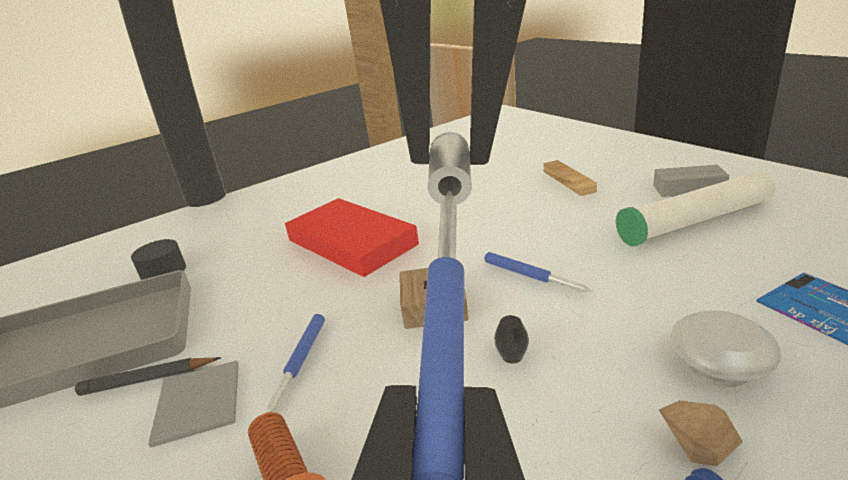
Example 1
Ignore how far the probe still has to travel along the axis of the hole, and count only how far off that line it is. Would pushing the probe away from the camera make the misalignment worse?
Yes
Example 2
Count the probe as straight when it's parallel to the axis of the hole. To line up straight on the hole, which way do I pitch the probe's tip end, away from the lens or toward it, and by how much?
Away from the lens, 6°
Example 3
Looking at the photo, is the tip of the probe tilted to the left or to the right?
To the right.
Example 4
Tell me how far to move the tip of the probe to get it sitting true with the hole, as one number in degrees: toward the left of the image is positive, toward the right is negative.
2°
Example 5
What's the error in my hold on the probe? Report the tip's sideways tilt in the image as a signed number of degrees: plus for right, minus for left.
2°
